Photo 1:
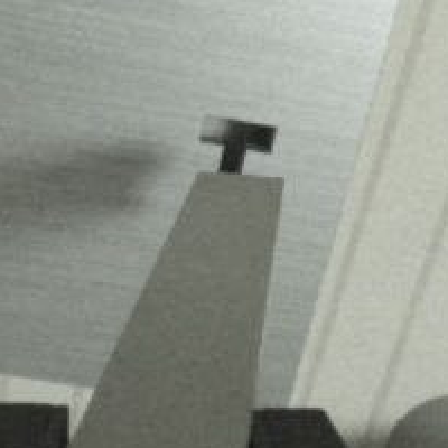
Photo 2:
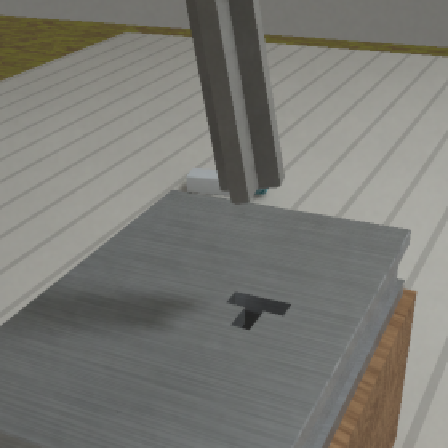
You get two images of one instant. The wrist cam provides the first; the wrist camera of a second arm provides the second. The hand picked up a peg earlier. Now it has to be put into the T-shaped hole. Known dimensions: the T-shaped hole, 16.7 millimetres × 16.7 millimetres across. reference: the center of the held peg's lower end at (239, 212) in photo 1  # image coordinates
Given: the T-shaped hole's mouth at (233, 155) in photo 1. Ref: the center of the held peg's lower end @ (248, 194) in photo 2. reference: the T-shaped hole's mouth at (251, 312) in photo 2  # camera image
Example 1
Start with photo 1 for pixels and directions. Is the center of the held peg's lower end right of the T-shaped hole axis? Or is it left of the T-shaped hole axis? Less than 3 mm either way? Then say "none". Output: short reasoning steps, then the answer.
Leading end at (239, 212), T-shaped hole at (233, 155)
Gap along the axis ≈ 34.2 mm
Pushed straight in, it lands at (226, 152)
Its miss has a component of 6.0 px left
Scale that way ≈ 4.41 px/mm
Offset = 6.0 / 4.41 = 1.4 mm
So: none
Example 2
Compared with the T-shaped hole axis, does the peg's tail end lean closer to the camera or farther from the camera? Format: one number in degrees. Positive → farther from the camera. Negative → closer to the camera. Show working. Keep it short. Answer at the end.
Leading end at (239, 212)
50 mm back along its center line: (201, 351)
If it were straight, that would be at (273, 369)
The difference has a component of 27.3 px closer to the camera
At about 6.71 px/mm, that's 27.3 / 6.71 = 4.1 mm
Its tail end leans asin(4.1 / 50) = 5° that way, so its leading end points farther from the camera
So: -5
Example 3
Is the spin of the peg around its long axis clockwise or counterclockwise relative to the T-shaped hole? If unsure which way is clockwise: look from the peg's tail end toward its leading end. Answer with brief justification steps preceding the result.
Across its leading end, its midline runs from (202, 209) to (277, 216)
Matched to the T-shaped hole, that would run from (202, 203) to (276, 221)
So it's rolled about 9° counterclockwise
So: Counterclockwise
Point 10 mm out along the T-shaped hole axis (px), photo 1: (237, 170)
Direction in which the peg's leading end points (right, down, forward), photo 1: [0.20, -0.29, 0.94]
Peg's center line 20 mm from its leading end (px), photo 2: (235, 115)
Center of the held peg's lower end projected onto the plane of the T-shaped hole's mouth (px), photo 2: (246, 310)
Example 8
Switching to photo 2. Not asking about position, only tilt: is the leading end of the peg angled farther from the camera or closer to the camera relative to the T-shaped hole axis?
Closer
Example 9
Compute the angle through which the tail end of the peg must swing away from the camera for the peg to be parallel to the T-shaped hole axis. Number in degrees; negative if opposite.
-4
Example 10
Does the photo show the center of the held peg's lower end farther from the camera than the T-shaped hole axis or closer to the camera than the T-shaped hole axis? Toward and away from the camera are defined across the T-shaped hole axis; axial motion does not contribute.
Farther
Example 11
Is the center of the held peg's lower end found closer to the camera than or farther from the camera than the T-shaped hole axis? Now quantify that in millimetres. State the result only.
1.0 mm farther
